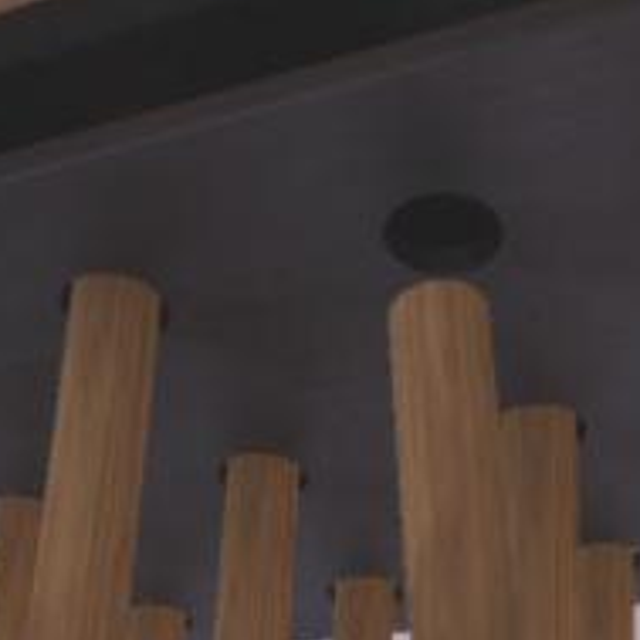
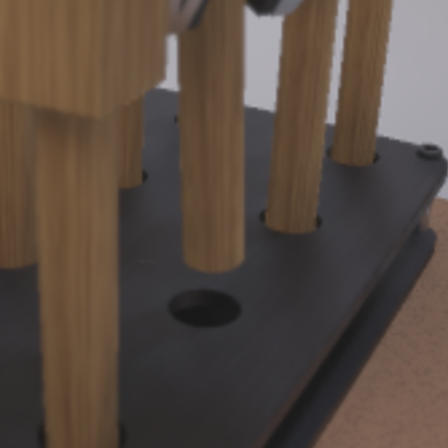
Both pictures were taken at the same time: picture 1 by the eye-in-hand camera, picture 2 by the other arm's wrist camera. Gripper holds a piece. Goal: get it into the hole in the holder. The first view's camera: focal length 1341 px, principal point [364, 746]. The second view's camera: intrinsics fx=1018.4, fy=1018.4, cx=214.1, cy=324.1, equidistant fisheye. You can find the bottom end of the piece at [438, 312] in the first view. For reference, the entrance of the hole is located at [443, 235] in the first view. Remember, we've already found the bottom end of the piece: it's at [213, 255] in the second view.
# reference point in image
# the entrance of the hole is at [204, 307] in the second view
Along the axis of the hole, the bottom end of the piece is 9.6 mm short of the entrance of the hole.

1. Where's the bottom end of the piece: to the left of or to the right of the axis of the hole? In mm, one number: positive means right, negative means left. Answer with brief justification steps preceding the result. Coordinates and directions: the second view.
Tip at [213, 255], hole at [204, 307]
Gap along the axis ≈ 9.6 mm
Pushed straight in, it lands at [210, 309]
Its miss has a component of 5.9 px right
Scale that way ≈ 6.36 px/mm
Offset = 5.9 / 6.36 = 0.9 mm
Answer: 0.9
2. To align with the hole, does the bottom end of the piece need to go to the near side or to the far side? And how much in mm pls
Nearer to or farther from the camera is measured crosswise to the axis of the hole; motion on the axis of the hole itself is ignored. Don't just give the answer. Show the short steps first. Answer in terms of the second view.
The second view: tip at [213, 255], hole at [204, 307]
The first view: tip at [438, 312], hole at [443, 235]
Let g be the gap along the axis, d the offset away from the second view's camera, and s the offset to the right in the second view
s ≈ 0.9 mm
In the second view it looks 8.0 mm out along the axis: 0.85 g + 0.52 d = 8.0
In the first view it looks -0.3 mm across the axis (right is positive): -0.73 d - 0.68 s = -0.3
Solving: g = 9.7 mm, d = -0.4 mm
Answer: 0.4 mm to the far side
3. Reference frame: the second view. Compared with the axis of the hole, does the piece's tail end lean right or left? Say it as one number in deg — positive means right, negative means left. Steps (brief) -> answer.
Tip at [213, 255]
30 mm back along its center line: [211, 71]
If it were straight, that would be at [225, 67]
The difference has a component of 14.0 px left
At about 7.23 px/mm, that's 14.0 / 7.23 = 1.9 mm
Its tail end leans asin(1.9 / 30) = 4° that way, so its tip points right
Answer: -4
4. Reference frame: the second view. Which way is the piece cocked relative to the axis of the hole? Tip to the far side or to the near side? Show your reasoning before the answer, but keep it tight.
If it were straight, the piece would be seen about 62° from end-on
It's seen about 58° from end-on
Its tail end leans 62 - 58 = 4° to the near side, so its tip points to the far side
Answer: Far side
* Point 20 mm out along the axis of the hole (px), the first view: [438, 413]
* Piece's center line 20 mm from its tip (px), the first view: [453, 500]
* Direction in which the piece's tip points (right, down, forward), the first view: [-0.05, -0.95, 0.32]
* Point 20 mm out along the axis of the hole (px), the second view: [211, 192]
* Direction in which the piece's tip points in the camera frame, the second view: [0.01, 0.81, 0.58]
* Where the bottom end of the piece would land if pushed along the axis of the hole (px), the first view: [440, 228]
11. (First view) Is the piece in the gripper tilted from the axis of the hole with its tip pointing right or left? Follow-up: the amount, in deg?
5 deg left
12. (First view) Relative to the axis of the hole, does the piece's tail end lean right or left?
Right
